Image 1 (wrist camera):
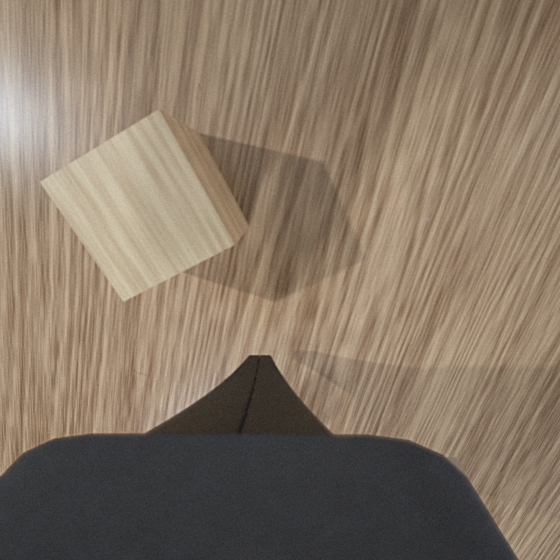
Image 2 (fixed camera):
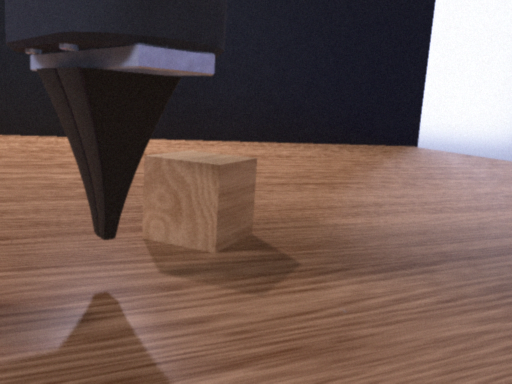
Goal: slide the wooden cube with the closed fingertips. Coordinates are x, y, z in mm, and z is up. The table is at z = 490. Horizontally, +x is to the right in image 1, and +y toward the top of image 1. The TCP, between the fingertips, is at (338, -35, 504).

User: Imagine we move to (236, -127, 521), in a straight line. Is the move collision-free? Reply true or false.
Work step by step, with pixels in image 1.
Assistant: Path of the gripper's tip: (260, 358) to (32, 558)
Height above the table: 14 mm to 31 mm
Nothing is in the way.
Answer: true
